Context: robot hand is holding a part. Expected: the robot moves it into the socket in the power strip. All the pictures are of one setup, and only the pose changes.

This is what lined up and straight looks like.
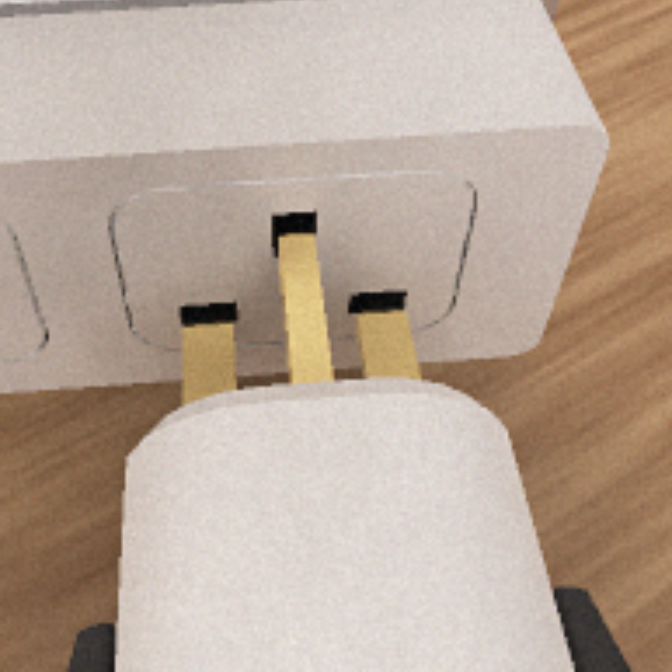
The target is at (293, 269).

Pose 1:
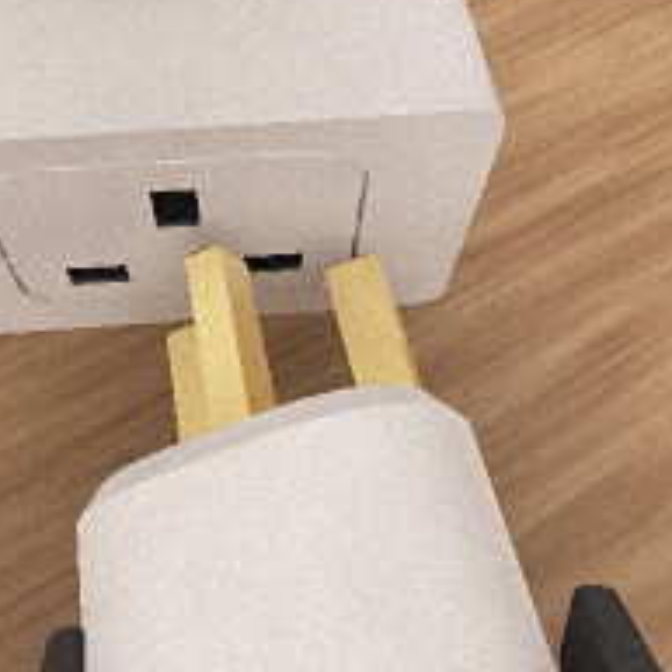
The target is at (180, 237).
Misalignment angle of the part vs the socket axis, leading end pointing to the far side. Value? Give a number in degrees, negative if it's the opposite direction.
0

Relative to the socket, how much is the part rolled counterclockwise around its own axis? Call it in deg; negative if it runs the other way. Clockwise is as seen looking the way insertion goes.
+23

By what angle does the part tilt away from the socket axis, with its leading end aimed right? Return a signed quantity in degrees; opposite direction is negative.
-9

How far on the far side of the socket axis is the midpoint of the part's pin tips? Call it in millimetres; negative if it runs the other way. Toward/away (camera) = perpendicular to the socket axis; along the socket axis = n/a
+2.4
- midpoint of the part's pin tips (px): (242, 275)

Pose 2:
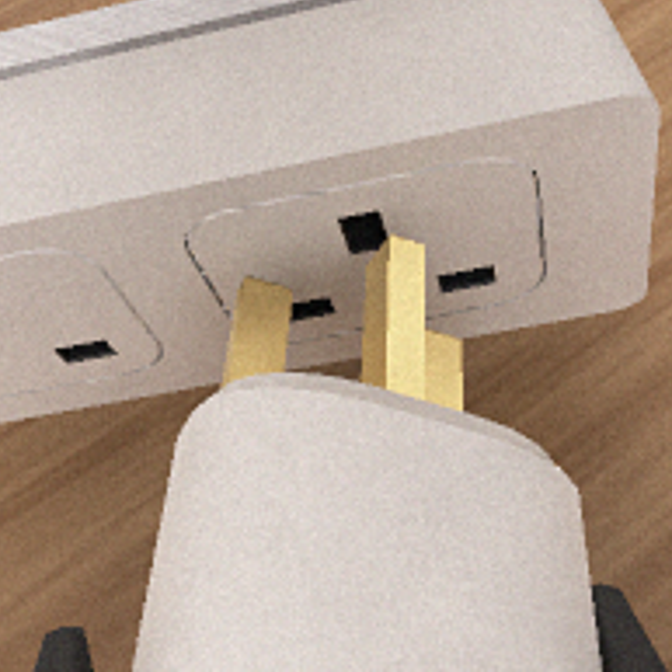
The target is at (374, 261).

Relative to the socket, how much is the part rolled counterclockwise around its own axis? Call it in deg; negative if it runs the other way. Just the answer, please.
-28

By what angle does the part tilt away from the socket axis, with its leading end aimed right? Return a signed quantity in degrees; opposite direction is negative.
+13

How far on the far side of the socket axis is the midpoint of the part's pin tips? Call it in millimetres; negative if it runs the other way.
-4.6
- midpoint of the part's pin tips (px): (372, 279)

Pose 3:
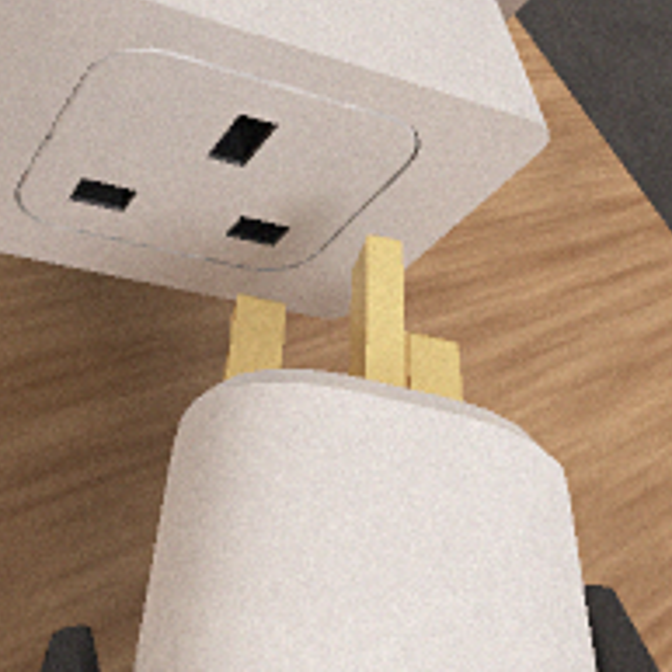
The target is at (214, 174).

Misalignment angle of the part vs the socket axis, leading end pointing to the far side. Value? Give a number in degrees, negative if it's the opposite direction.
+2

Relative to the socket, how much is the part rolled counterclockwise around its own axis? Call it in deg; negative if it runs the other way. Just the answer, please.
+18

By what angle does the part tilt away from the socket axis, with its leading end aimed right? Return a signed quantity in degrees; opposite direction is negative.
+10

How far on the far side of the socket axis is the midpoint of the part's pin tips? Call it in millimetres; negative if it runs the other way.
+10.7
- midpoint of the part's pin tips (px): (361, 285)

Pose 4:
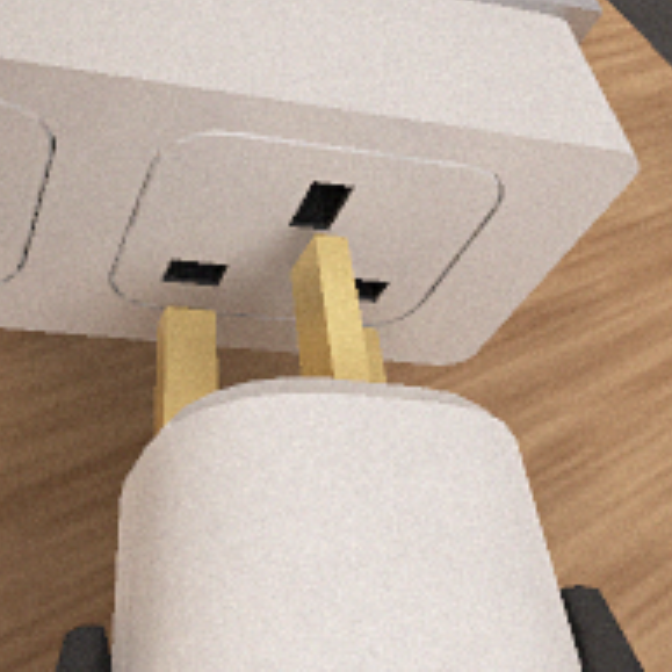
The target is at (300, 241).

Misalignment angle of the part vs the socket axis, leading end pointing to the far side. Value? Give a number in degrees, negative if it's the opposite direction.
0

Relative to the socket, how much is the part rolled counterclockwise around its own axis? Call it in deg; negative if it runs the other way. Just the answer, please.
-2

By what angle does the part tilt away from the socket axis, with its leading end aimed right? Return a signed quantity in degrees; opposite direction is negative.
0

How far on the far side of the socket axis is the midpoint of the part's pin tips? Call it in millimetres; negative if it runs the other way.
+2.9
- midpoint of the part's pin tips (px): (295, 284)

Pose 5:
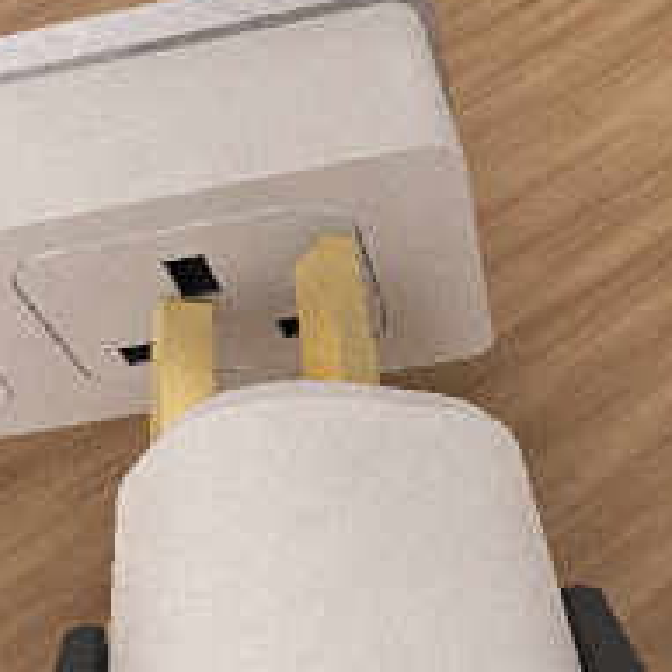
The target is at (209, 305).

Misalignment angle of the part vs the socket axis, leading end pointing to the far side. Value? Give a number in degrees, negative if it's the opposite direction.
-1

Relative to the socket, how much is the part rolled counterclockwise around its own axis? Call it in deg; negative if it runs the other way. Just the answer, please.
-37

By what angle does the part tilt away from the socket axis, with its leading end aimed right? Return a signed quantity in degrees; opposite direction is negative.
0

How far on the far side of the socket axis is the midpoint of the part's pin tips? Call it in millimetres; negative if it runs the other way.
-8.4
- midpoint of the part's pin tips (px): (295, 280)

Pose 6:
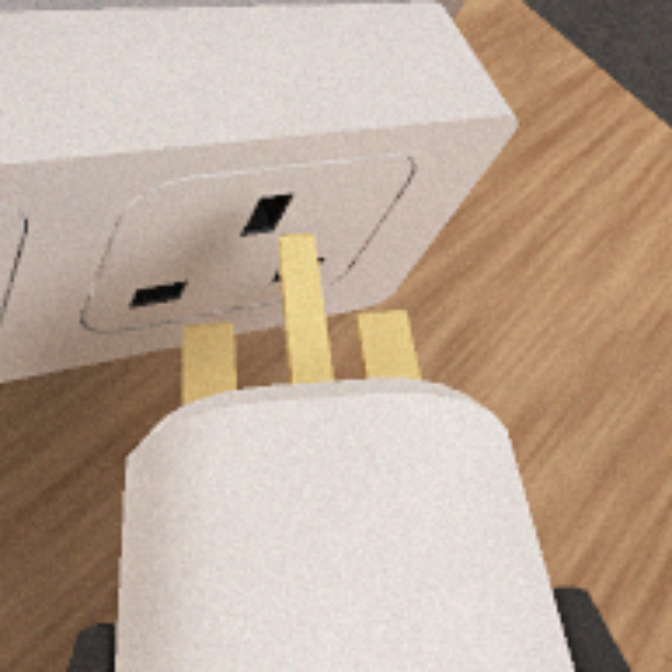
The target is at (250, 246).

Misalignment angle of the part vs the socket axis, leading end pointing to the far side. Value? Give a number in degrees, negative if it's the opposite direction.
+7

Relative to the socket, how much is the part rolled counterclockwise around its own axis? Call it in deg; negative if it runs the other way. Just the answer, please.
+19

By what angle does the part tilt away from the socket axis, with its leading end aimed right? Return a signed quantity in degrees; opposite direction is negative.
+13

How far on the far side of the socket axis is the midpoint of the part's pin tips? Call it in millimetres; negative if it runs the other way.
-9.4
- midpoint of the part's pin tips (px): (295, 284)
